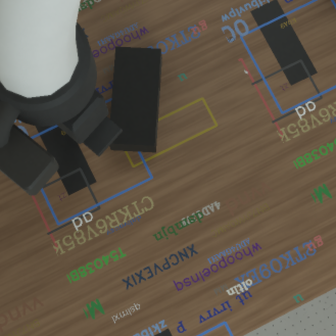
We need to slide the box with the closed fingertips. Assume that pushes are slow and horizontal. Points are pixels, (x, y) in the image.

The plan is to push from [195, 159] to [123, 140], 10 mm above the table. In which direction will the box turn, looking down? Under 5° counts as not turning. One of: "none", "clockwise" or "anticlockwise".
clockwise

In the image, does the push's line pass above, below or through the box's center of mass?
Below it

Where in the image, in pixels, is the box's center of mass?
[135, 99]

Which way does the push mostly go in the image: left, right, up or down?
left
